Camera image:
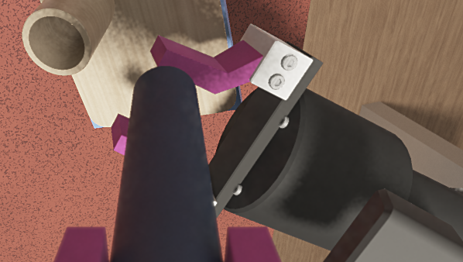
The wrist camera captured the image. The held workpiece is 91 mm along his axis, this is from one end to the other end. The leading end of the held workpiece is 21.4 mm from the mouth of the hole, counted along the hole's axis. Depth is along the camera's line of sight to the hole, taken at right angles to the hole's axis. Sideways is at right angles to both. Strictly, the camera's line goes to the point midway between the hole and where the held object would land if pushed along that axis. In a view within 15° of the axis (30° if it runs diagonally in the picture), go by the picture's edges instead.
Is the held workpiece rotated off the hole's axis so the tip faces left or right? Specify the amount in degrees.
Left, 4°
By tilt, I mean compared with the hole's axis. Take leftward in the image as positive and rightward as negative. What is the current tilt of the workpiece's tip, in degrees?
4°
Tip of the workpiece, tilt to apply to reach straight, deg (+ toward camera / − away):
11°
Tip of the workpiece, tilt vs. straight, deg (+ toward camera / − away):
-11°
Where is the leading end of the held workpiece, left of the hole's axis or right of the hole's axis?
Right
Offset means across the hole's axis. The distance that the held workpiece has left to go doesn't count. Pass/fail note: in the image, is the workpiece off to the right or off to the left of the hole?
Off to the right
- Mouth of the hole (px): x=56, y=44
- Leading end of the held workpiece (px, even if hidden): x=164, y=93
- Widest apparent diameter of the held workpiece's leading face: 52 px
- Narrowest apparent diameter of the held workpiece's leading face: 48 px
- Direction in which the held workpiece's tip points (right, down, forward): [0.04, -0.54, 0.84]
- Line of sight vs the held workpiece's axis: 25°
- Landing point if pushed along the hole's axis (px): x=172, y=63
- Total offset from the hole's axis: 46 mm
